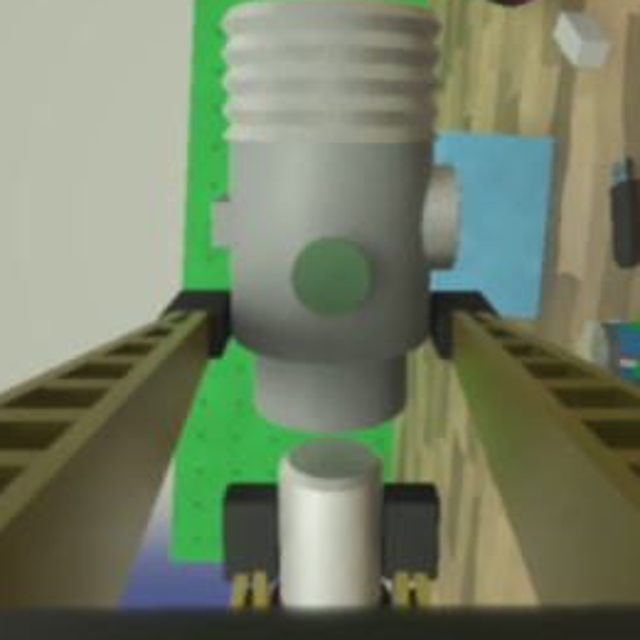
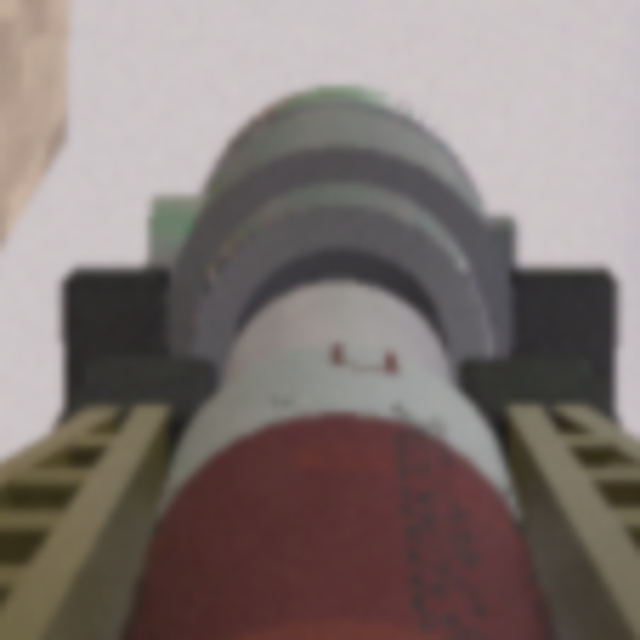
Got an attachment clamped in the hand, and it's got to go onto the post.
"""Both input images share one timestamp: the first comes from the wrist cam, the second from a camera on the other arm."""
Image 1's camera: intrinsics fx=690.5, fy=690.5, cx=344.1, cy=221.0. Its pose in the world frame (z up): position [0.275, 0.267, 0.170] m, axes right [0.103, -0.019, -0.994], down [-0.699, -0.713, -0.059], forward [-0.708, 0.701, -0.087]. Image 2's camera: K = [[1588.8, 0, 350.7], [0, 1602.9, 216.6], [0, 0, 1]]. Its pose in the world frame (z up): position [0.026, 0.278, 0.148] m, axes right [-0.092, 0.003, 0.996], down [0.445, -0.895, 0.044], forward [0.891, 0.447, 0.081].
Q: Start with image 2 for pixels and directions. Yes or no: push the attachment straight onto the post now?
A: Yes. It's lined up and straight, so guide it straight on.
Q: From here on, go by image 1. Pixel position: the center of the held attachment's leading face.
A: (330, 399)
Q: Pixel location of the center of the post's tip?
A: (331, 456)
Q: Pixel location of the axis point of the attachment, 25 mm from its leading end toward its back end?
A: (331, 265)
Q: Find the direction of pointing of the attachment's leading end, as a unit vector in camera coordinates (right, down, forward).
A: [-0.01, 0.99, 0.15]
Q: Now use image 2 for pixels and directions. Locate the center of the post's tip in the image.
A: (337, 389)
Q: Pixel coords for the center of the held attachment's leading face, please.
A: (340, 354)
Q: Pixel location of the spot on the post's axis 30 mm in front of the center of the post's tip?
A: (337, 308)
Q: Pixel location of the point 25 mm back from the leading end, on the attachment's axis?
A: (340, 293)
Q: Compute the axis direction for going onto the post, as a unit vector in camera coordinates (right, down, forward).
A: [0.01, 0.18, -0.98]
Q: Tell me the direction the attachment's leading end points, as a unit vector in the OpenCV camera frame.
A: [0.01, 0.18, -0.98]
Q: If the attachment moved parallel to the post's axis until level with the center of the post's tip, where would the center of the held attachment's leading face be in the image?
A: (340, 388)
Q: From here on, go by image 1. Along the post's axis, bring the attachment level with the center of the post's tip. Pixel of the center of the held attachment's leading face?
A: (330, 456)
